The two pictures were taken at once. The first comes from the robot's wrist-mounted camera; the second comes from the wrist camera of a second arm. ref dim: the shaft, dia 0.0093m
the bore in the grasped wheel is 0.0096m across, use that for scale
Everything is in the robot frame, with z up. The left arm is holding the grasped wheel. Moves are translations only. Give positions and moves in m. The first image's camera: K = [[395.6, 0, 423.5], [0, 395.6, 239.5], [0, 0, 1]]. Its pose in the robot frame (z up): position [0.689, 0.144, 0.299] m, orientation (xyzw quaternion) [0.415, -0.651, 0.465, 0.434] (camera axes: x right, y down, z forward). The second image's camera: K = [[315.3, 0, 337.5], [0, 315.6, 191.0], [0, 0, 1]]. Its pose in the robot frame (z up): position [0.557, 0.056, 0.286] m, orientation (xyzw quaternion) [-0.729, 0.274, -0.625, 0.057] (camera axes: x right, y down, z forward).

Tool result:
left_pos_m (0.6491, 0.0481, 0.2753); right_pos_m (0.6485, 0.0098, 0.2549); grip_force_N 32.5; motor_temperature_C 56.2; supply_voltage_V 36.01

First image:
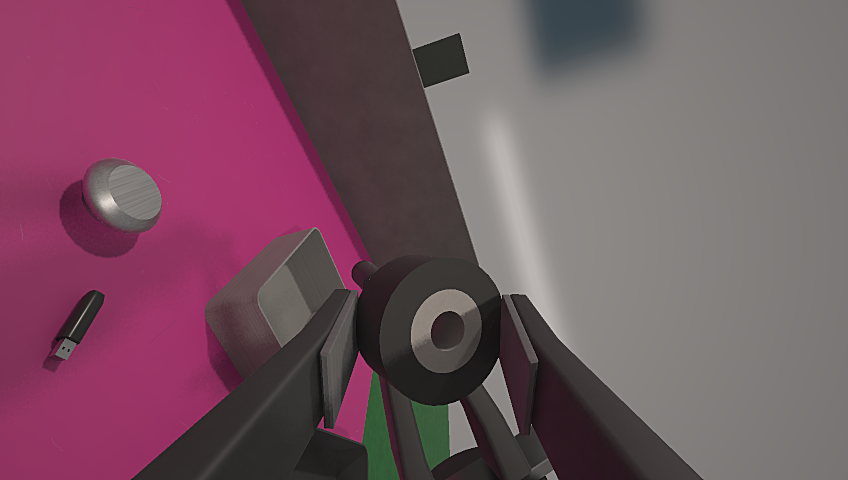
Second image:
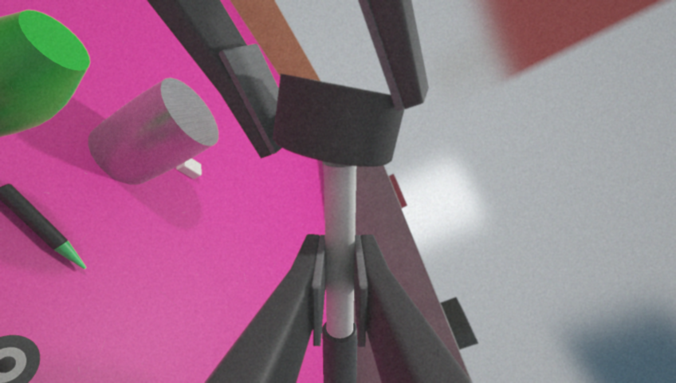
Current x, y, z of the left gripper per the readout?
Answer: (0.6491, 0.0481, 0.2753)
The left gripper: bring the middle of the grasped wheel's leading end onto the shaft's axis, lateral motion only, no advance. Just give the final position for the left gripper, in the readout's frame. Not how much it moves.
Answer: (0.6452, 0.0470, 0.2773)
